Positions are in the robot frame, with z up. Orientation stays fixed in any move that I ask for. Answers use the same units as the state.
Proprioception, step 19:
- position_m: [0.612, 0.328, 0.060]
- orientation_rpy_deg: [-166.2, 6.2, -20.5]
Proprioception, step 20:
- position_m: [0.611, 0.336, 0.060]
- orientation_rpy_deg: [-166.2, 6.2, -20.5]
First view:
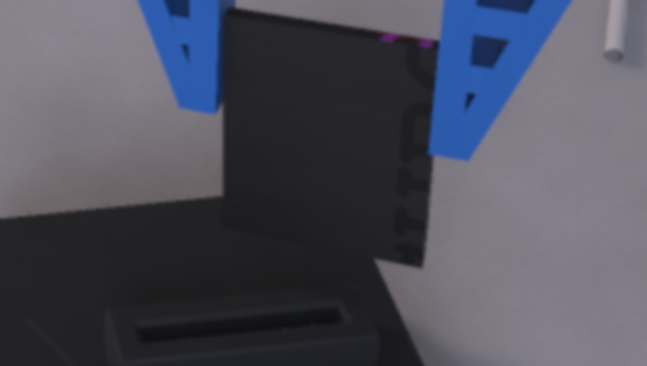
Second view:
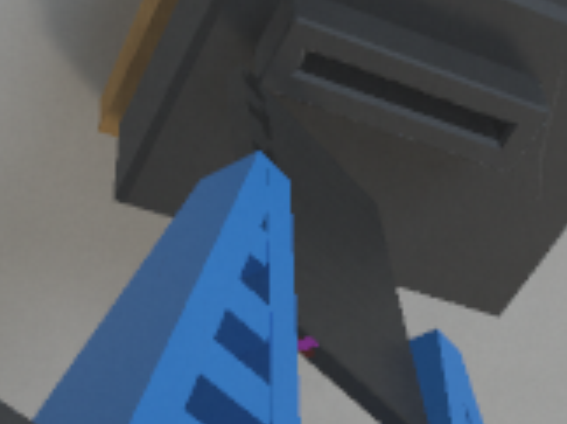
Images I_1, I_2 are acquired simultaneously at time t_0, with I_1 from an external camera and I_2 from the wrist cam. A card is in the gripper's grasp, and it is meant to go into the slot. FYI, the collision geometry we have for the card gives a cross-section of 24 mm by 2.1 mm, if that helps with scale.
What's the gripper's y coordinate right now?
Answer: 0.336
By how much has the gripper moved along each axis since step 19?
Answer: [-0.001, 0.008, 0.000]
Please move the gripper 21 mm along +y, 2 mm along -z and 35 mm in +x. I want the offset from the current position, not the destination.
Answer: [0.035, 0.021, -0.002]
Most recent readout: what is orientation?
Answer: [-166.2, 6.2, -20.5]
